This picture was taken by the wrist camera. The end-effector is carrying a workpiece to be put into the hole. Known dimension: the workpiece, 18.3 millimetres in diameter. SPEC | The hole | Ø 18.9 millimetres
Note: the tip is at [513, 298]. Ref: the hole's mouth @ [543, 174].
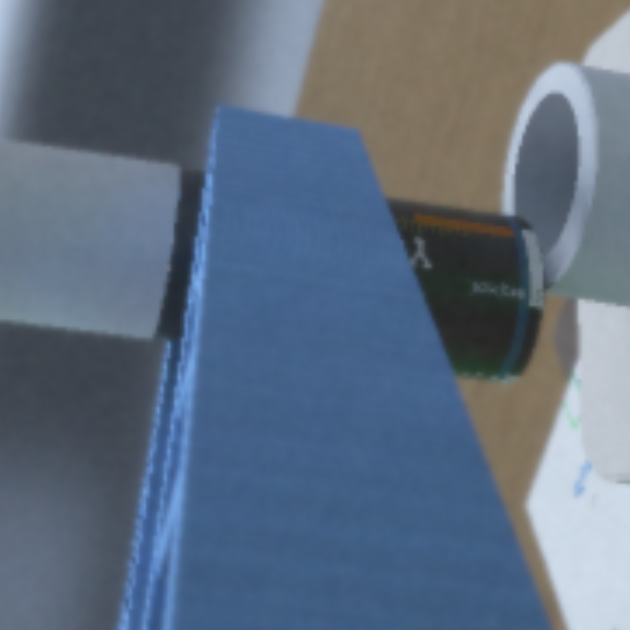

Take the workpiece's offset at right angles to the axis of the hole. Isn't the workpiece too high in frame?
No
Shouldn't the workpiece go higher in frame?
Yes
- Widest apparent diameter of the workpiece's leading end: 167 px
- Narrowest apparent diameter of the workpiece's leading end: 63 px
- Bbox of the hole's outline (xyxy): [512, 91, 579, 258]
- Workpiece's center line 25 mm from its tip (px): [296, 268]
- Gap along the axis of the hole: 1 mm
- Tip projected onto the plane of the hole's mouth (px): [521, 299]
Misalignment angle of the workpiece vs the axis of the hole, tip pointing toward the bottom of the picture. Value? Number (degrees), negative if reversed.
-1.4
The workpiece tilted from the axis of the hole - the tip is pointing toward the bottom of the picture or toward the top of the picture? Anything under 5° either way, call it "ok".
ok
